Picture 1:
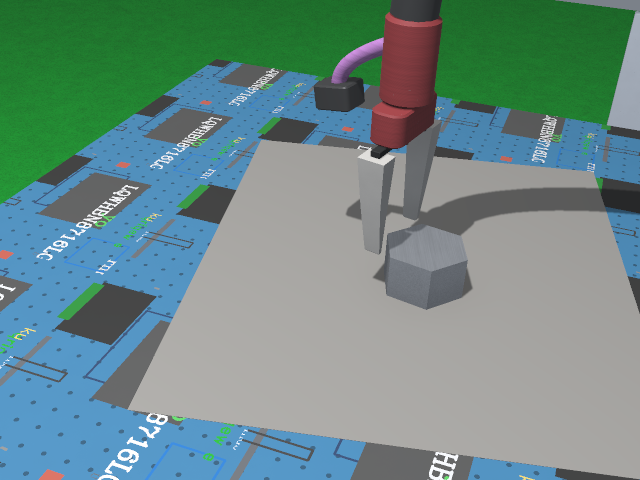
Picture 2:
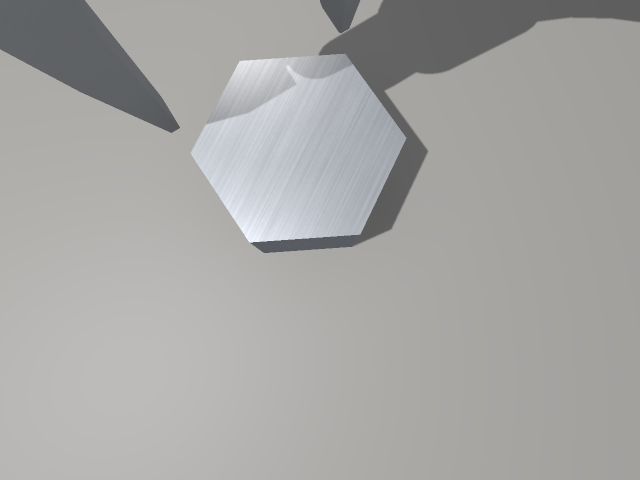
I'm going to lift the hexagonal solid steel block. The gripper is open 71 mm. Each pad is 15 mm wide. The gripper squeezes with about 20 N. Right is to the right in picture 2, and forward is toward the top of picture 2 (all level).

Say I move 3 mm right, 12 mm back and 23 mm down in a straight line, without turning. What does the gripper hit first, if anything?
The hexagonal solid steel block
